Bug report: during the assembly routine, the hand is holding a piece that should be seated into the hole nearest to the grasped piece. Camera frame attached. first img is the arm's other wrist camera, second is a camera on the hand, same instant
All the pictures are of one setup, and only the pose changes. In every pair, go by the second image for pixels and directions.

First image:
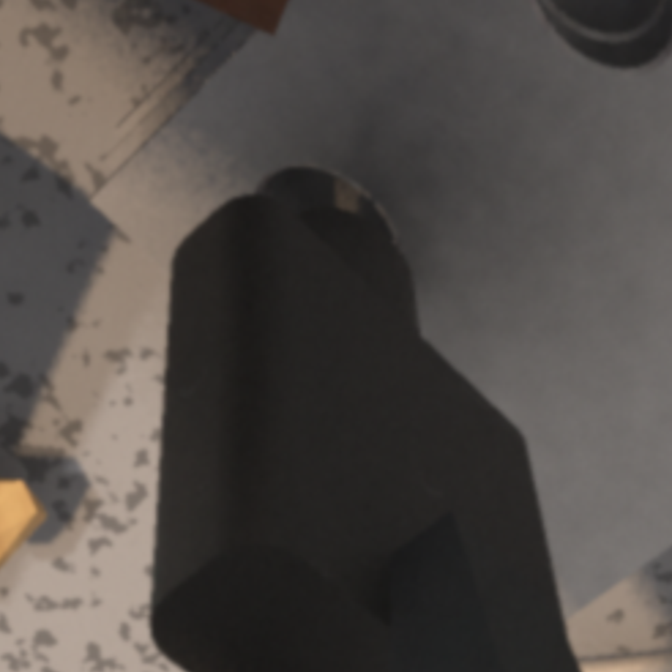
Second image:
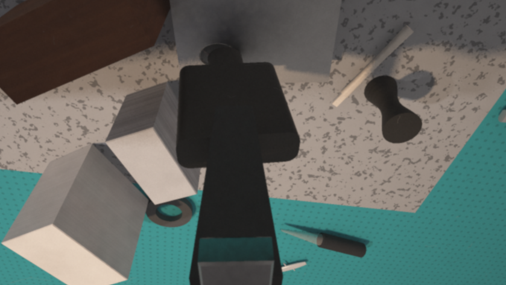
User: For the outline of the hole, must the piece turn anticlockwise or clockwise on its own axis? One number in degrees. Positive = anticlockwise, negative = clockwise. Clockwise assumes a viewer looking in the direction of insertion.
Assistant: 1

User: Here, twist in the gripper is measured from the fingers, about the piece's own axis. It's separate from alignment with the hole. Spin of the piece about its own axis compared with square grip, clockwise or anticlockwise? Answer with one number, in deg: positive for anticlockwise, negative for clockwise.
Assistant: 0

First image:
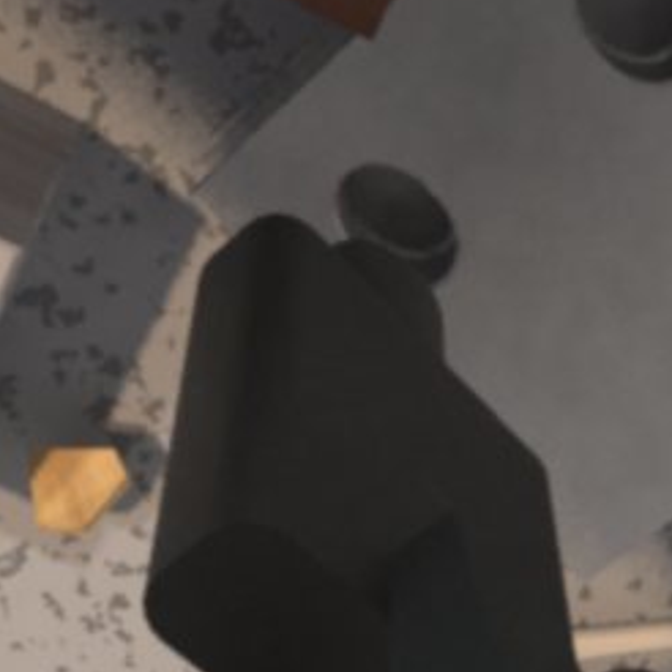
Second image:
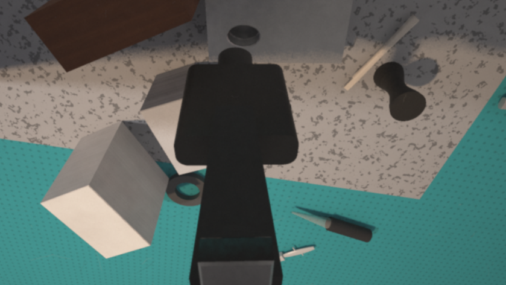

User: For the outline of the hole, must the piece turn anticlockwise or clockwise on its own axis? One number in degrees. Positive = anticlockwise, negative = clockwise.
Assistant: 0

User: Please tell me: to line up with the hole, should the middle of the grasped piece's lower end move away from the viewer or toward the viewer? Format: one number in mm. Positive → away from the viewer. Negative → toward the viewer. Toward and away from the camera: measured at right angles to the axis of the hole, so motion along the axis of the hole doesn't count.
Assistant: 0.1

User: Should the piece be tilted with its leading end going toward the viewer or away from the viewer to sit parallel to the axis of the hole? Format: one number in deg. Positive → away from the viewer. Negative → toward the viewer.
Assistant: 1

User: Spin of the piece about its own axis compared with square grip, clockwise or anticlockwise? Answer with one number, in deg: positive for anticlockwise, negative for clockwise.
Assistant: 0

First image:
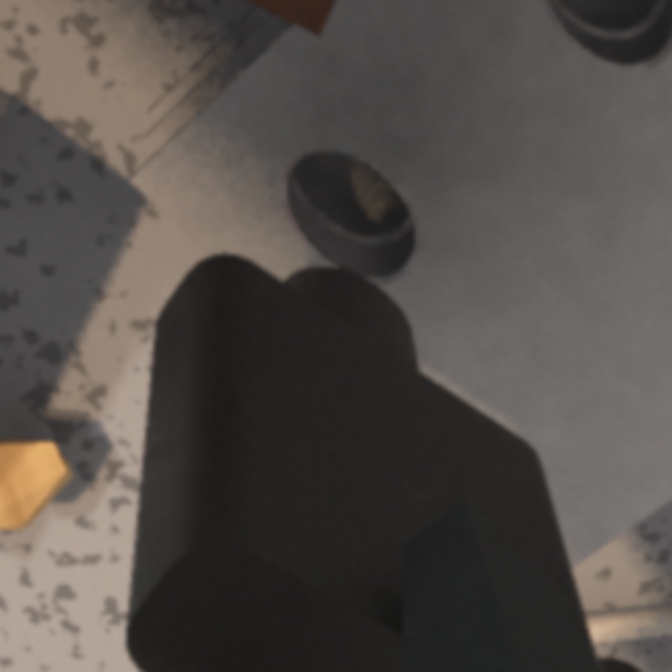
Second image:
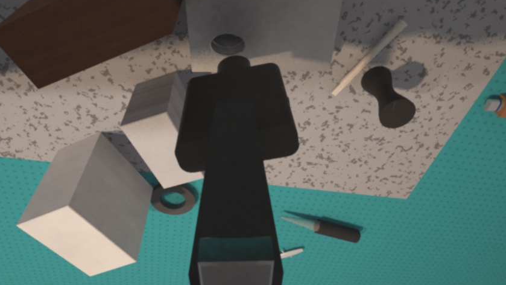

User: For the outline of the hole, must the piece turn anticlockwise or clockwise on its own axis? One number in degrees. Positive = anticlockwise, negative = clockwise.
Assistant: -11

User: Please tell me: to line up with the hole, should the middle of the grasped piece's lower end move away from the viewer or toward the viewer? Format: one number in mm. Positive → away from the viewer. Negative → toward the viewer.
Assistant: -4.6

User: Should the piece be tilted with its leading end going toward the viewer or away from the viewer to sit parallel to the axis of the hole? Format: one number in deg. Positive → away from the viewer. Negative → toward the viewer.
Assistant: -4

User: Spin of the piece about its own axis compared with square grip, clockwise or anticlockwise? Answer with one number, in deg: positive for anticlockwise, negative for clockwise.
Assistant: 11

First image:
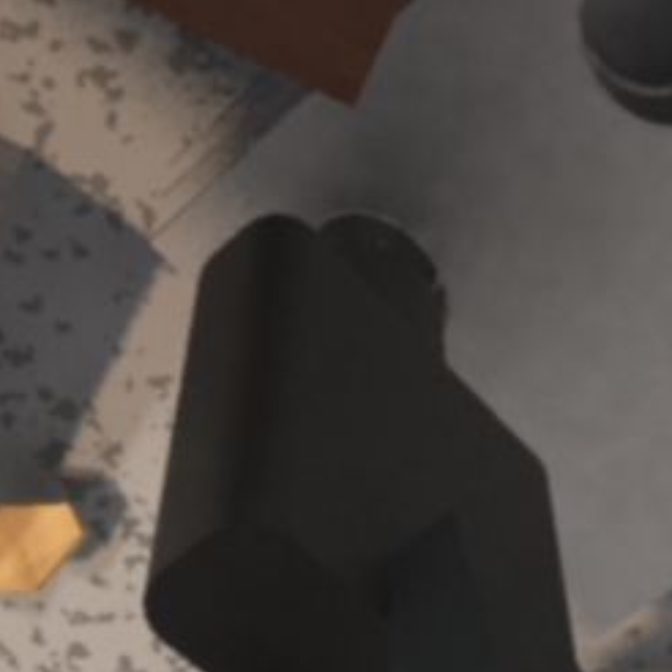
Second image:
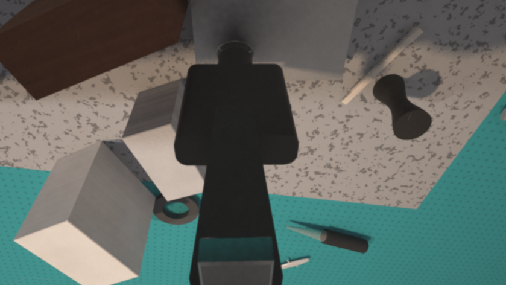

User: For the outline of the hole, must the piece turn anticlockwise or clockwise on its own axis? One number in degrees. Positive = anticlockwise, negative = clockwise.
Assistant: 0

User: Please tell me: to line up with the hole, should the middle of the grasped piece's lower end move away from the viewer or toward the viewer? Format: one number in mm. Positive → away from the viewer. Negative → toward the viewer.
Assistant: 0.0

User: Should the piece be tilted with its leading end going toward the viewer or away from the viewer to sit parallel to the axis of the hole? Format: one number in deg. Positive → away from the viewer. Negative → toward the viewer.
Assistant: 0

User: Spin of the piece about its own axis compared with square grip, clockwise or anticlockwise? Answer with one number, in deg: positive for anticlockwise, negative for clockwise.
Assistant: 0

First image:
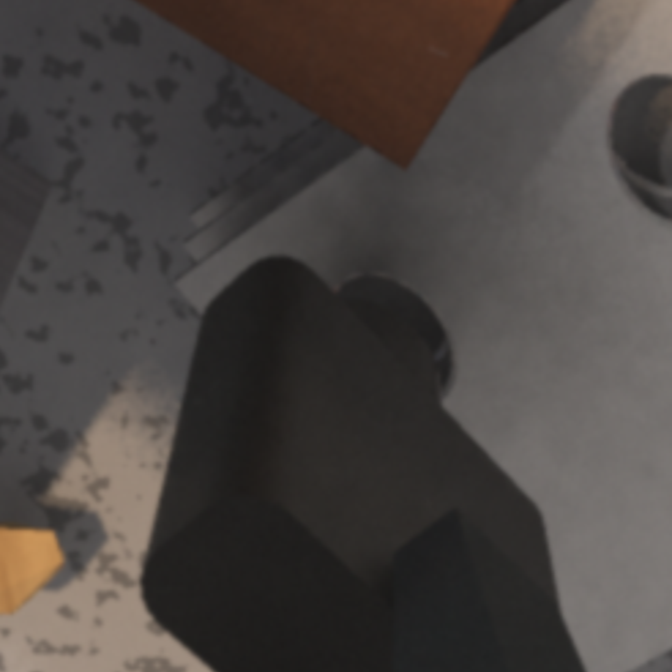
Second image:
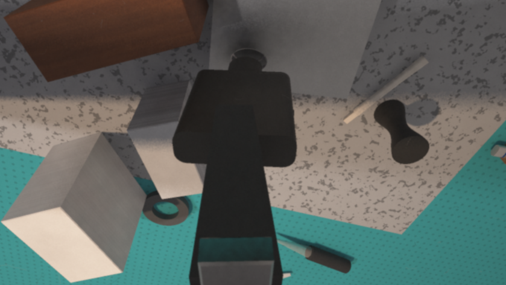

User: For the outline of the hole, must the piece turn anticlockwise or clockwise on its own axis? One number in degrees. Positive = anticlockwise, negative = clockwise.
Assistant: -6

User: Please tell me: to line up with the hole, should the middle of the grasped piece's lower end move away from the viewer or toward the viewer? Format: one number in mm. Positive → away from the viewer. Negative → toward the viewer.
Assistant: -0.8

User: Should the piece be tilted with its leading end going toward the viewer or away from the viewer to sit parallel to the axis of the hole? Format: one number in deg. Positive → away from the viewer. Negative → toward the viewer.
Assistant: -2

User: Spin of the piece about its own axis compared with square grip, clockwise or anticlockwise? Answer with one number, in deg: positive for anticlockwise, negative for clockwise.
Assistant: 0

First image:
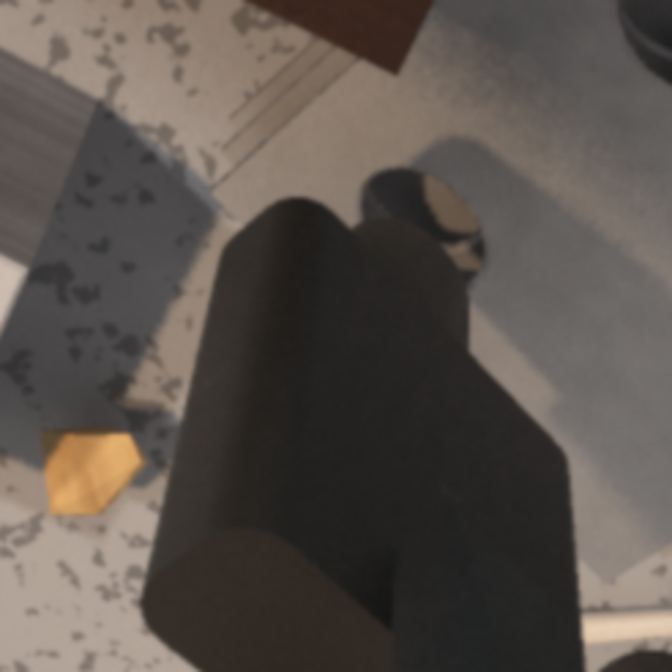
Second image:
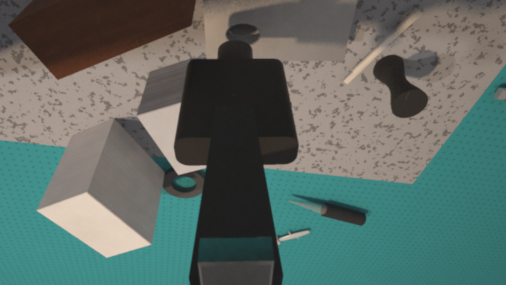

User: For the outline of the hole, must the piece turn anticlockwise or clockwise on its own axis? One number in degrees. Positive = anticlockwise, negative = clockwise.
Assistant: 0

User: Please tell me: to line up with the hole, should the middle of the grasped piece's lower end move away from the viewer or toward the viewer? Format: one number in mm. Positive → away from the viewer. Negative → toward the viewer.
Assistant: 2.6

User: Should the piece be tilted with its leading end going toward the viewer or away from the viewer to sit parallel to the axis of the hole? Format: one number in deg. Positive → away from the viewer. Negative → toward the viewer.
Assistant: 0

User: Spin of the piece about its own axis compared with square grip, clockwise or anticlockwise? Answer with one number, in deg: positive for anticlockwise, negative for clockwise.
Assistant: 0
